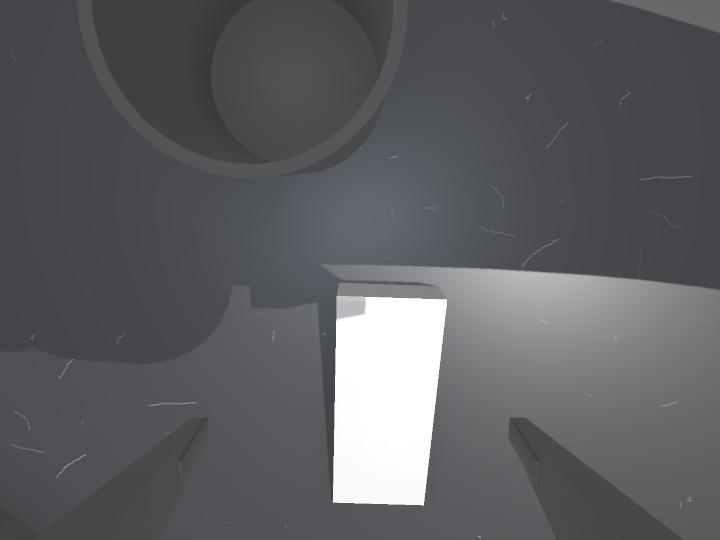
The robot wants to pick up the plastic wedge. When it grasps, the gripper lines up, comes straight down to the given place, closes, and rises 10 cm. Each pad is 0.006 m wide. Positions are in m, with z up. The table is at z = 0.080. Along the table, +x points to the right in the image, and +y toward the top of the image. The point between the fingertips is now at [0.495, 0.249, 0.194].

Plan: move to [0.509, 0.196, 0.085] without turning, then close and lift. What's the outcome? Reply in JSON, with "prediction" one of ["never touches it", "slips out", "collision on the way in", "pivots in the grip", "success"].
{"prediction": "success"}

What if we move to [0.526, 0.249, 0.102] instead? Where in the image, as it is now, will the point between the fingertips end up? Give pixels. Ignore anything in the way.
[428, 319]

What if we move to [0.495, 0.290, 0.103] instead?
[358, 226]
